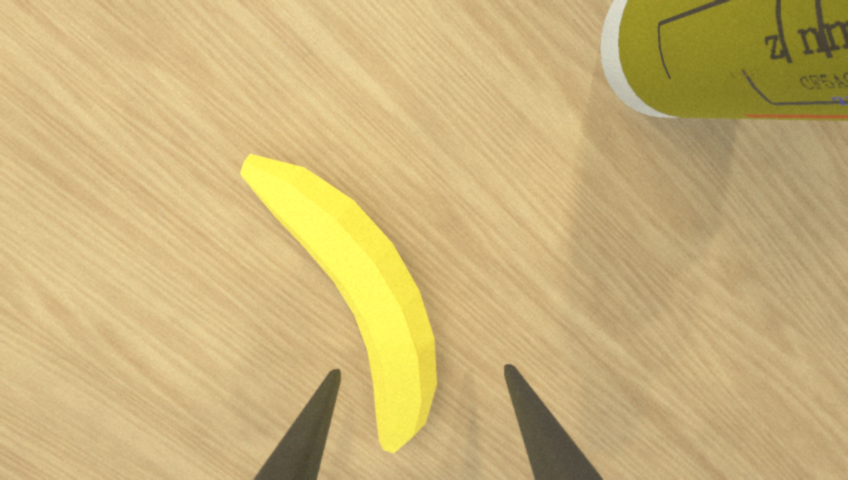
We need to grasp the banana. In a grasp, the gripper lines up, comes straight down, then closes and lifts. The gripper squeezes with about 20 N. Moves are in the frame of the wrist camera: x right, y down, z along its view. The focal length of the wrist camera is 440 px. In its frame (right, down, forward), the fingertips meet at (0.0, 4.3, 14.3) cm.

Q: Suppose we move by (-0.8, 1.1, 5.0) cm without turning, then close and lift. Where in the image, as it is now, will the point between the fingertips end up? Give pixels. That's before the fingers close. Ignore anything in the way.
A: (404, 362)

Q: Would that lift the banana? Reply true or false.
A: true

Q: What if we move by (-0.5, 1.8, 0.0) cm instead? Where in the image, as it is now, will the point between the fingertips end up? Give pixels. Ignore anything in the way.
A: (408, 428)

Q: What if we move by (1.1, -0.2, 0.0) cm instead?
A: (456, 365)
